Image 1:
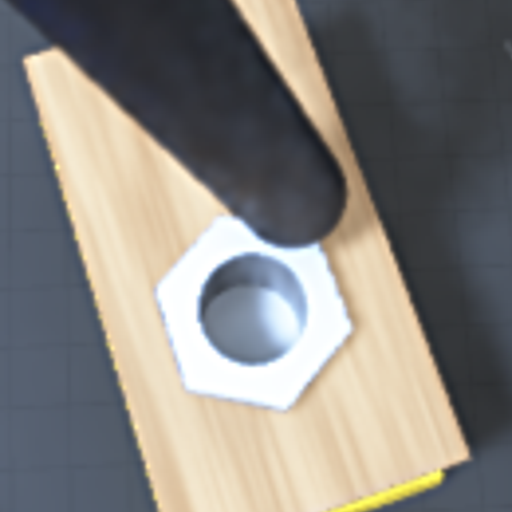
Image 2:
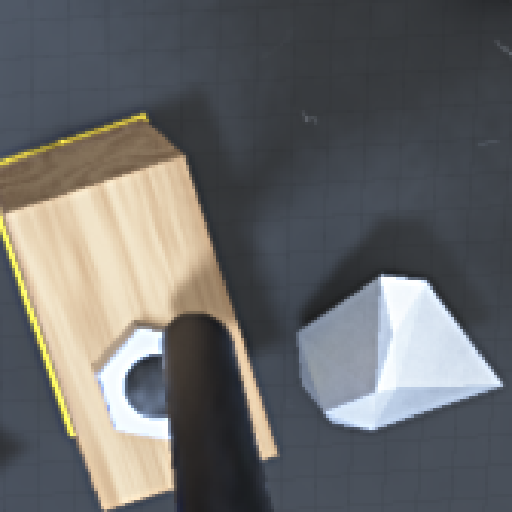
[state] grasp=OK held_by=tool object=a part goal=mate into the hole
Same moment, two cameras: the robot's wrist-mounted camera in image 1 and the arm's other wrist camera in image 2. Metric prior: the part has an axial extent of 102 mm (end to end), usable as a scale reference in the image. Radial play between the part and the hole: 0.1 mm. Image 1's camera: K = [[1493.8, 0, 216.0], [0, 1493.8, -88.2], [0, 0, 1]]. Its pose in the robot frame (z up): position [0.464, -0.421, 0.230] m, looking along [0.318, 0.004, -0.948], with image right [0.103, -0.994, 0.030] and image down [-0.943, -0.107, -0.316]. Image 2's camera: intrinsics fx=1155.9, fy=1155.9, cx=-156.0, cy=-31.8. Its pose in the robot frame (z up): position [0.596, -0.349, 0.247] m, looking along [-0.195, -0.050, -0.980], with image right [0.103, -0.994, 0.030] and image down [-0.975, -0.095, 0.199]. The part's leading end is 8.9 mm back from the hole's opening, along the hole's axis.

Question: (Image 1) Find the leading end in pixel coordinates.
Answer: (292, 193)
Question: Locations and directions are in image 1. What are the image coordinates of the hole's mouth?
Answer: (252, 309)
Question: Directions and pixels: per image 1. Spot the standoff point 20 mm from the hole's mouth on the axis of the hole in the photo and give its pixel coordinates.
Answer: (256, 280)
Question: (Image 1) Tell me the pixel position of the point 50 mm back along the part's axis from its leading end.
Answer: (193, 74)
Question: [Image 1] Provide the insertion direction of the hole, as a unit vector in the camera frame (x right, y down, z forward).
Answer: [0.00, 0.40, 0.92]
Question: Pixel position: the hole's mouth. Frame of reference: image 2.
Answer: (157, 386)
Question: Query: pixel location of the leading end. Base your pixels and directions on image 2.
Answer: (197, 346)
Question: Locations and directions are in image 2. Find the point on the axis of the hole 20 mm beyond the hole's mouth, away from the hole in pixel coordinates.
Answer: (187, 437)
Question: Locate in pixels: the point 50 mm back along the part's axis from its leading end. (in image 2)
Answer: (220, 490)
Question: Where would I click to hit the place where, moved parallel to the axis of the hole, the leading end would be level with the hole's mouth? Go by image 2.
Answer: (183, 326)
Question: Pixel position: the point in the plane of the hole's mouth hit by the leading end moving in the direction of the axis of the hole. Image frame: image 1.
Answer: (288, 209)
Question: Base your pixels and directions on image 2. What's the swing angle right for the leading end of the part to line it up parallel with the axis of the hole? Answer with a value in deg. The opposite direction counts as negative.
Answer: -13
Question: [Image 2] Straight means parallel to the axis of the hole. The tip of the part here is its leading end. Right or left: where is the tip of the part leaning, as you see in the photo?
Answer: right
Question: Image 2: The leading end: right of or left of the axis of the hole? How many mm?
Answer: right, 4.7 mm
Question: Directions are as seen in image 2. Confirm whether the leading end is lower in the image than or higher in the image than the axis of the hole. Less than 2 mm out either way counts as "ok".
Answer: higher
